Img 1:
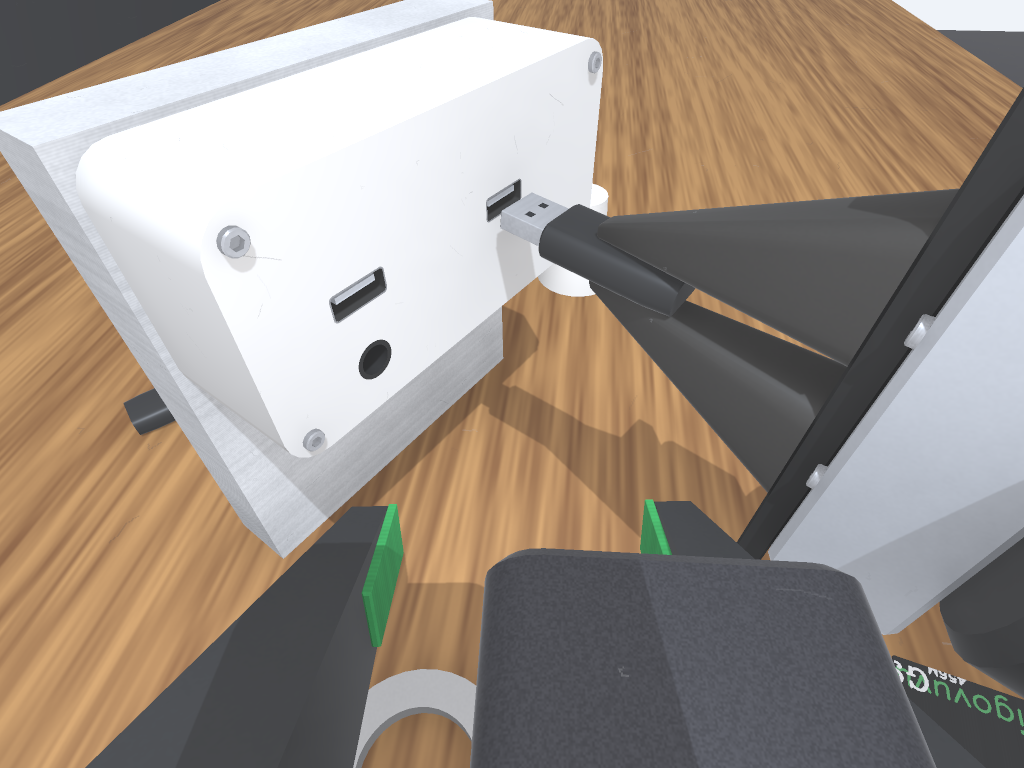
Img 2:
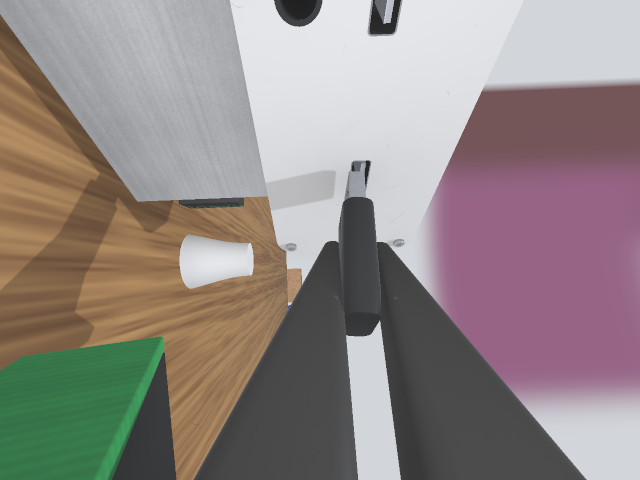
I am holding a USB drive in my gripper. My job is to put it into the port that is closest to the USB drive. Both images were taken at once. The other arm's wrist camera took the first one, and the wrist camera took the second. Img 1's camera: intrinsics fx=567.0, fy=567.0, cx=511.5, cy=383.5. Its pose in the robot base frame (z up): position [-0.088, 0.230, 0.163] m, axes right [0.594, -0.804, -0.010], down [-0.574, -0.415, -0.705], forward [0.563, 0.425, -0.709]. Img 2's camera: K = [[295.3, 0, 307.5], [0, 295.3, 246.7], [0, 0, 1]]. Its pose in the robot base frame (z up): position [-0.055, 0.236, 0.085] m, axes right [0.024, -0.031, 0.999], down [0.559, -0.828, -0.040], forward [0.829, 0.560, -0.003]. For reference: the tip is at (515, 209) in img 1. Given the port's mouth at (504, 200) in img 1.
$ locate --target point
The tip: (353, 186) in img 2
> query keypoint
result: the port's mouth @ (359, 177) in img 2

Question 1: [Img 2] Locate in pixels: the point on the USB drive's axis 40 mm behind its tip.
(358, 309)
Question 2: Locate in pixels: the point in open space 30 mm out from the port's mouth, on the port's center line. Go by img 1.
(619, 240)
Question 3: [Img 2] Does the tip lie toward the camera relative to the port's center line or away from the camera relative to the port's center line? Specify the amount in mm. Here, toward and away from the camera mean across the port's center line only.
0 mm
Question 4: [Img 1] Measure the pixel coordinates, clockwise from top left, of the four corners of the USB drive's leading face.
(500, 210), (531, 191), (529, 209), (499, 228)
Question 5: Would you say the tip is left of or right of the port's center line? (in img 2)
Left
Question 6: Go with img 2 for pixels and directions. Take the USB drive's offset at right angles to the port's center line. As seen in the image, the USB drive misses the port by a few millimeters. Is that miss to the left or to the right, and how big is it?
To the left, 2 mm
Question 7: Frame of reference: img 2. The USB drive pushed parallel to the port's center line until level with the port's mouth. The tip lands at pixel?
(352, 179)
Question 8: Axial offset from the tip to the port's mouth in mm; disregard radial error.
3 mm
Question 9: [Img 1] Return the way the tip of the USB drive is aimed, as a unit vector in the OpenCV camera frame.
[-0.80, -0.48, 0.36]
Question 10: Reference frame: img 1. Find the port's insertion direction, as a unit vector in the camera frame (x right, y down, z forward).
[-0.80, -0.42, 0.43]
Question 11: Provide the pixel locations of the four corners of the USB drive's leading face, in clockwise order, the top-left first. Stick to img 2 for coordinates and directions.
(349, 170), (364, 171), (358, 199), (344, 199)
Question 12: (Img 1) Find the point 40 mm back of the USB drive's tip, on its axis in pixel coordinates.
(672, 281)
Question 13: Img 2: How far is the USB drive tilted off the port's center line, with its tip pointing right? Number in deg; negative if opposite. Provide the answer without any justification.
5
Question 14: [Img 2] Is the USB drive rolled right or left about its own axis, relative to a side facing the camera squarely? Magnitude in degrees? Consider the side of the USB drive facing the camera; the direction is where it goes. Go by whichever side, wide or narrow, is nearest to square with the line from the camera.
Right, 10 degrees
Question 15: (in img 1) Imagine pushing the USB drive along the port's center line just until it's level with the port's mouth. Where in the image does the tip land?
(506, 206)
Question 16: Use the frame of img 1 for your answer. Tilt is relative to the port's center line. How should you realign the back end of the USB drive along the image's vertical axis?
Tilt it up
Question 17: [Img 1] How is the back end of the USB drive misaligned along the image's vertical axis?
Tilted down
